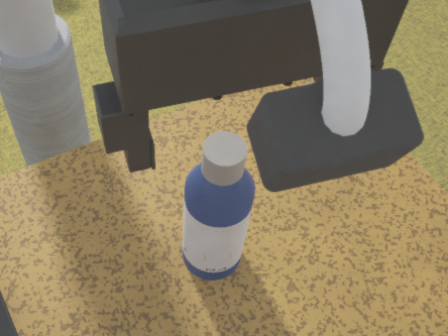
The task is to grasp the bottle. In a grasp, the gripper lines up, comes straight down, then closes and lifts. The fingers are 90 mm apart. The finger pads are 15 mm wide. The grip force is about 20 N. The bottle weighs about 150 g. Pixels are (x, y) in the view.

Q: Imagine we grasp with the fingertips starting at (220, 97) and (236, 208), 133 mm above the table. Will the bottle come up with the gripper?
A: Yes.
